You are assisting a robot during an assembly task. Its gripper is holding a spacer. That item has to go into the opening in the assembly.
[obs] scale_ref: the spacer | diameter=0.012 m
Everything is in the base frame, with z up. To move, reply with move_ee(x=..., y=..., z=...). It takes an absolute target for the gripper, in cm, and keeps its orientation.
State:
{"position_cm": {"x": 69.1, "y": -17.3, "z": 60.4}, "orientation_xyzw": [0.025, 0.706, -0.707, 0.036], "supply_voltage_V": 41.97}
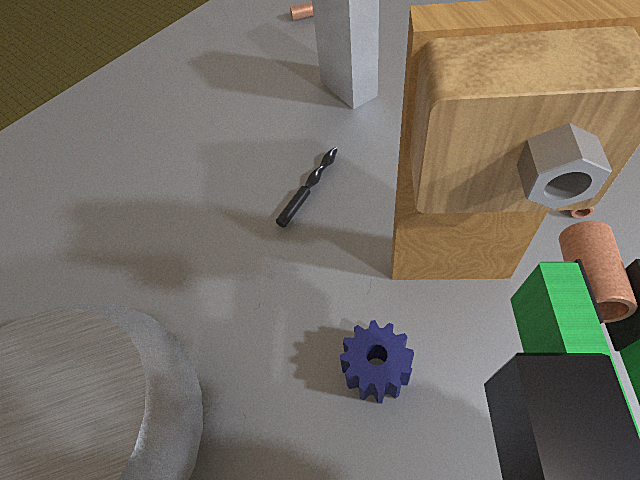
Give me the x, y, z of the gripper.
{"x": 69.1, "y": -17.3, "z": 60.4}

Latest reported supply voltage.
41.97 V

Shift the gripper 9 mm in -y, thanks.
move_ee(x=69.1, y=-18.2, z=60.4)
